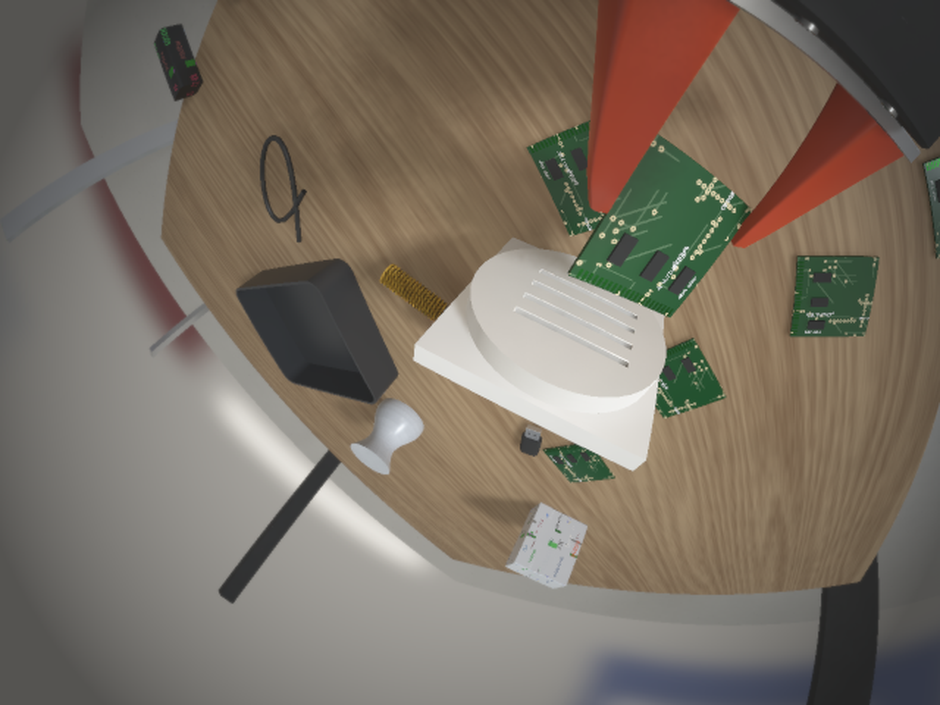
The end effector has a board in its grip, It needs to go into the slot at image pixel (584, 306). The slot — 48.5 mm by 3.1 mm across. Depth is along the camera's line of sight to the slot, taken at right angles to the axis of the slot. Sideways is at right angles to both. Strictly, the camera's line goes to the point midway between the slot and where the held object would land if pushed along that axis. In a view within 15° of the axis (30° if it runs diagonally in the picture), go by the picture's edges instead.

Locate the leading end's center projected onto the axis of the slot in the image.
(607, 258)
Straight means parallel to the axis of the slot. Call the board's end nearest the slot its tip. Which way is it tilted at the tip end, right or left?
left
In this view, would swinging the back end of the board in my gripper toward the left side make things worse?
No
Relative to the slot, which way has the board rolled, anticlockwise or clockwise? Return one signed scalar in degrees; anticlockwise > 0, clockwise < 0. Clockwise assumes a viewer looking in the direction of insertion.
28
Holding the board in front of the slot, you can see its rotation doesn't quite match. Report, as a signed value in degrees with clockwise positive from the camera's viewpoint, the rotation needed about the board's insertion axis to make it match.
+28 degrees
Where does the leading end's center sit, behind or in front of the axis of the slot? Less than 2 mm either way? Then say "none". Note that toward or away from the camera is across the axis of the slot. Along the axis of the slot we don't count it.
In front
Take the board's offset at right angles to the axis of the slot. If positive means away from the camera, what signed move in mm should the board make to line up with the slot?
+20 mm
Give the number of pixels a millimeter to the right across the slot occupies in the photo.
2.3
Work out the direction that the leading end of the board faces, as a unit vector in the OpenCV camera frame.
[-0.37, 0.67, 0.65]
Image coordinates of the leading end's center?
(624, 297)
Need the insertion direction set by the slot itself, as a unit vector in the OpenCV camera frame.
[-0.18, 0.65, 0.74]
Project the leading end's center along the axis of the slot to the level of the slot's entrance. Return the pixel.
(595, 346)
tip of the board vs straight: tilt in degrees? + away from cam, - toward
-10°
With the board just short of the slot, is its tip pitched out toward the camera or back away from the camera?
Out toward the camera
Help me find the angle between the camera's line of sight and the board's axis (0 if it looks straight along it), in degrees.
70°
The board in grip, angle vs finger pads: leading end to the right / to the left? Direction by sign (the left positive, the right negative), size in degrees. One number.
15
